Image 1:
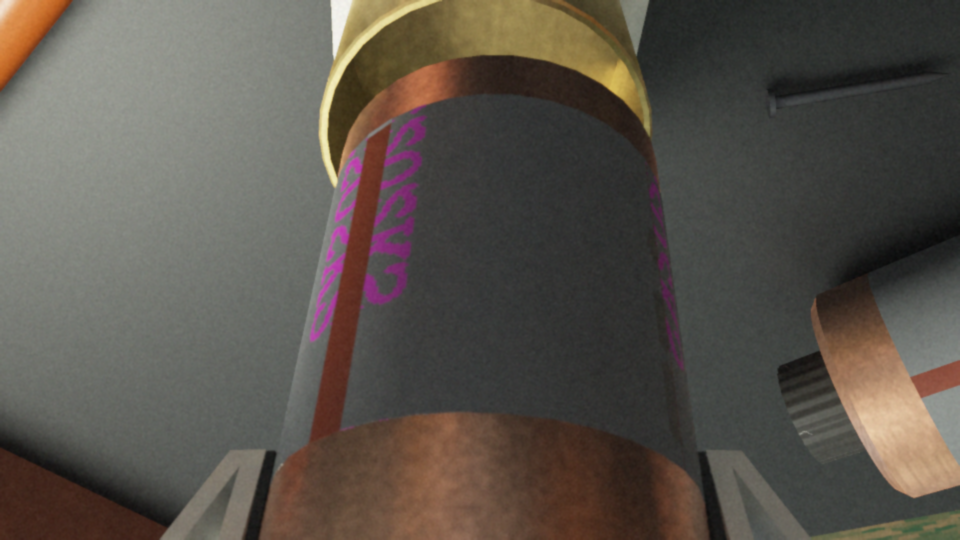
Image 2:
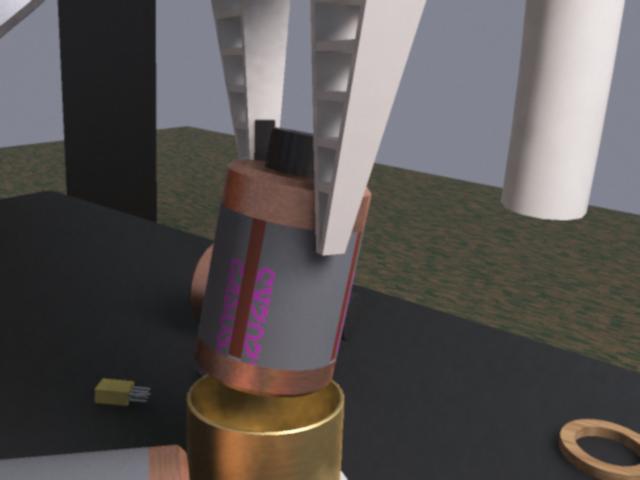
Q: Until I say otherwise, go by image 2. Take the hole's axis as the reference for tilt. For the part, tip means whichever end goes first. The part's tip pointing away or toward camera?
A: toward
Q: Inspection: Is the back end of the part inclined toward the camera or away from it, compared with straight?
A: The back end is inclined 1.7° away from the camera.
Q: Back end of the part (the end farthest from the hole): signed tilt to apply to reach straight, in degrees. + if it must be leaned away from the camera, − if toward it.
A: -1.7°
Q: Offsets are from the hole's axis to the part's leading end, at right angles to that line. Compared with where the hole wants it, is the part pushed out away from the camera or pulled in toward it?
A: Pushed out
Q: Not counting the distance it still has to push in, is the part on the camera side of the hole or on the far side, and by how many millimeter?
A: On the far side, 2 mm.
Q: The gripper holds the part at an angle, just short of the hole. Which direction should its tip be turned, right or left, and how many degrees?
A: Right, 9.3 degrees
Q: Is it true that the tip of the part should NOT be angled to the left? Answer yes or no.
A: yes
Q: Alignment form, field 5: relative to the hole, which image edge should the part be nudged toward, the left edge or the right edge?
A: Right edge
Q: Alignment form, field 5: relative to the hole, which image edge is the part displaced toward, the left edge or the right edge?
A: Left edge
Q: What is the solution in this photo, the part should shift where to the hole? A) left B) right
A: B
